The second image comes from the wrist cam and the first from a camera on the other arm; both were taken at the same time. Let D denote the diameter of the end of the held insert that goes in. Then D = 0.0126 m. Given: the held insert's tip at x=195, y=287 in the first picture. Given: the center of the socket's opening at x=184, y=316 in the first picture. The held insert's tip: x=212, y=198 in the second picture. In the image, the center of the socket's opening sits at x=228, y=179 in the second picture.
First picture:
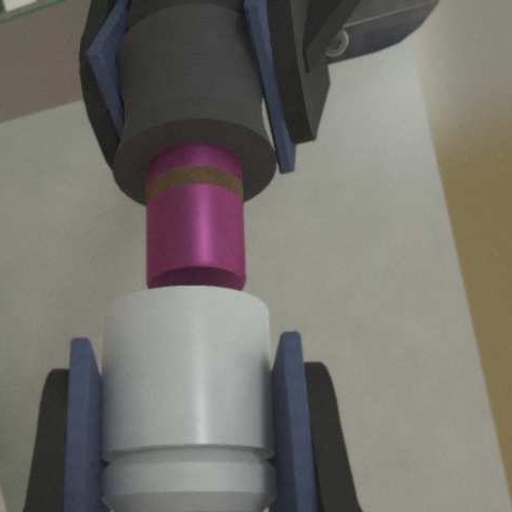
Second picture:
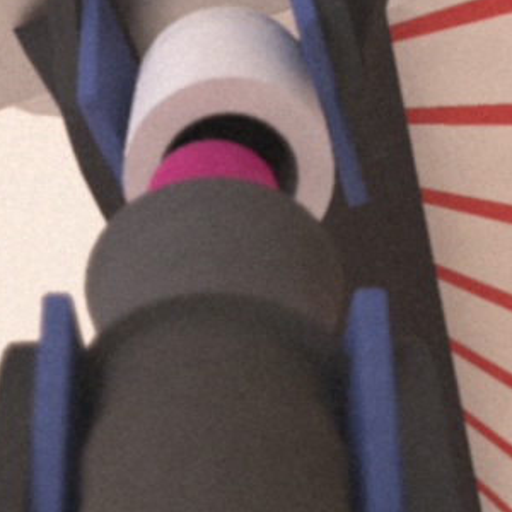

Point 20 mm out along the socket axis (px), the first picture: x=180, y=172
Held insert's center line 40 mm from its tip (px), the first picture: x=191, y=25
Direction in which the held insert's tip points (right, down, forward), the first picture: [0.00, 0.96, -0.27]
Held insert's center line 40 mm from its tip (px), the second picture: x=214, y=488
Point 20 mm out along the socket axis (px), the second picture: x=231, y=281
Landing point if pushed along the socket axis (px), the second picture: x=211, y=182
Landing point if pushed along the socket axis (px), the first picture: x=196, y=315

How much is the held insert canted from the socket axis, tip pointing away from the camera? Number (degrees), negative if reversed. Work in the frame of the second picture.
-3

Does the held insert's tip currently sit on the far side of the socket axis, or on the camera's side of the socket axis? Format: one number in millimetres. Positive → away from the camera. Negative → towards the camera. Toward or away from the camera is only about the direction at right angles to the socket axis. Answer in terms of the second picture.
0
